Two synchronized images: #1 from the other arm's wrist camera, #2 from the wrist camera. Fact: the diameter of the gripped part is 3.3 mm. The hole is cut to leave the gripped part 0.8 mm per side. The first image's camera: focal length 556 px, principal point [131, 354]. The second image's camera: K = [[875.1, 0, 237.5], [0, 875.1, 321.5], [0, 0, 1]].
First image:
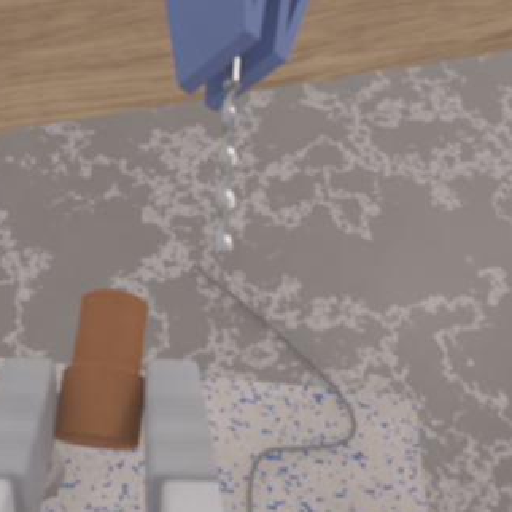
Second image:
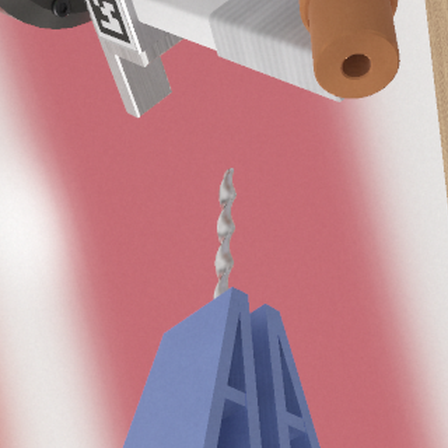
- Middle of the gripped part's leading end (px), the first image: [222, 252]
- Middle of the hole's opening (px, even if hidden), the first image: [114, 301]
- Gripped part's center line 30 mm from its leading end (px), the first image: [230, 100]
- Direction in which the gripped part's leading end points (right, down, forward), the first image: [-0.09, 0.97, -0.24]
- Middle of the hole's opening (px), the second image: [356, 66]
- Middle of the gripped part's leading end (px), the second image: [228, 173]
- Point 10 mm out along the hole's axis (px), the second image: [362, 107]
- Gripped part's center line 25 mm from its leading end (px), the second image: [223, 276]
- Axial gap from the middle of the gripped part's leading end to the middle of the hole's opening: 0.7 mm
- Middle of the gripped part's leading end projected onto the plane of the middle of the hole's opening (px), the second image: [228, 170]
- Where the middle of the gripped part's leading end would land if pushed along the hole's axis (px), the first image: [222, 256]
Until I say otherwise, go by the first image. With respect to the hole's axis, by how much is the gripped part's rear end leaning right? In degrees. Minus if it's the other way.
-2
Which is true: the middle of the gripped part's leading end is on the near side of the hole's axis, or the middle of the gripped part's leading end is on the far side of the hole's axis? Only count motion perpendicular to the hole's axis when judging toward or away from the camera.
Near side
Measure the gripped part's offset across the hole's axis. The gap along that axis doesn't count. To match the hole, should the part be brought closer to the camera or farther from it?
Farther
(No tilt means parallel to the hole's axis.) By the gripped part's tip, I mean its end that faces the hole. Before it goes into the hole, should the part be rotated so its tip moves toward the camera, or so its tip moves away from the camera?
It should be rotated so its tip moves toward the camera.
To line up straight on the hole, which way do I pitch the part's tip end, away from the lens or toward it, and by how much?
Toward the lens, 2°
